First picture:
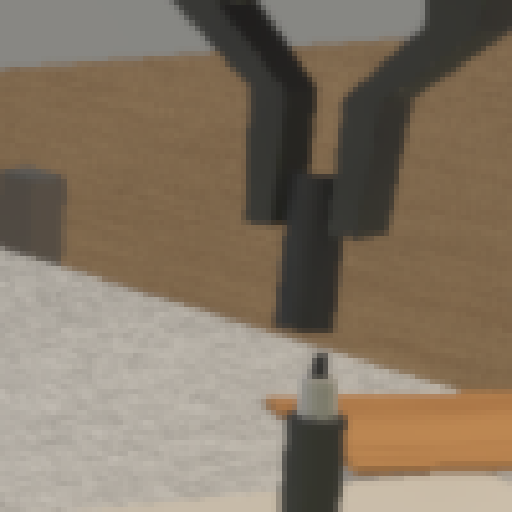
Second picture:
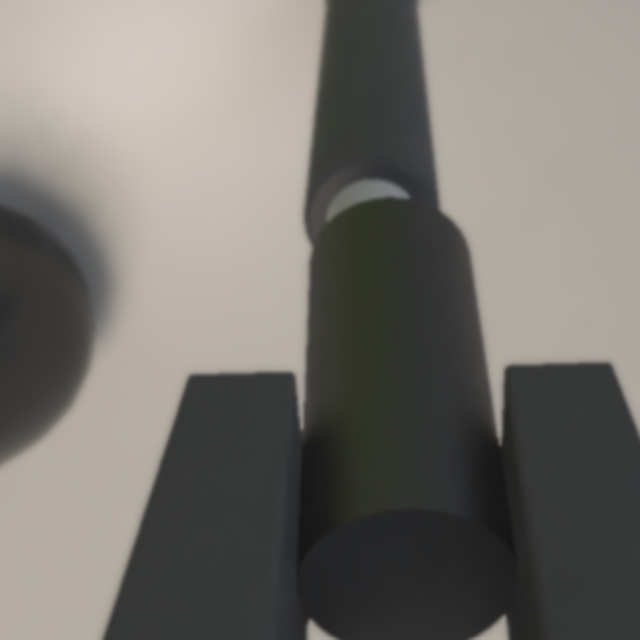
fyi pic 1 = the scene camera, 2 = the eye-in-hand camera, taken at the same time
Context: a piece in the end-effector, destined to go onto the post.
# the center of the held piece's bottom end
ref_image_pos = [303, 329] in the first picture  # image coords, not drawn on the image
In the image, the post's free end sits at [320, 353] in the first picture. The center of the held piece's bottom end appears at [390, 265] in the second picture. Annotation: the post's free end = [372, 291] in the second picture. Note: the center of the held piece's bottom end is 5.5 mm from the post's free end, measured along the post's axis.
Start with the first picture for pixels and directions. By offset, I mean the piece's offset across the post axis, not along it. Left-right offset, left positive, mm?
4 mm
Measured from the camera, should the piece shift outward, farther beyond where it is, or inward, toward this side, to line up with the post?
Outward
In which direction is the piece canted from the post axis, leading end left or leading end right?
left
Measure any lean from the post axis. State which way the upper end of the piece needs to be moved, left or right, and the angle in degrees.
Left, 2 degrees
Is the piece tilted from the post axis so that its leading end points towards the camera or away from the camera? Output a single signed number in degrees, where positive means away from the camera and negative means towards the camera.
-6
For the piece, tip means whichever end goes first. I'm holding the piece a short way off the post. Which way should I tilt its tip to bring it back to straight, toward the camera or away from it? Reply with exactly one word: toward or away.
away
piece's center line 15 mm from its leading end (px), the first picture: [311, 252]
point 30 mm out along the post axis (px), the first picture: [331, 201]
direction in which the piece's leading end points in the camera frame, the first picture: [-0.07, 0.98, 0.16]
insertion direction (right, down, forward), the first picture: [-0.01, 0.97, 0.25]
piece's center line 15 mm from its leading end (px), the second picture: [397, 402]
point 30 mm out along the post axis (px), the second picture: [373, 550]
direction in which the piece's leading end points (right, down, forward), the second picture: [-0.03, -0.65, 0.76]
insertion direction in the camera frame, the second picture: [-0.01, -0.56, 0.83]
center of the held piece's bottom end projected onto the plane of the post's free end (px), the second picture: [389, 231]
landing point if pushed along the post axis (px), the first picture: [301, 356]
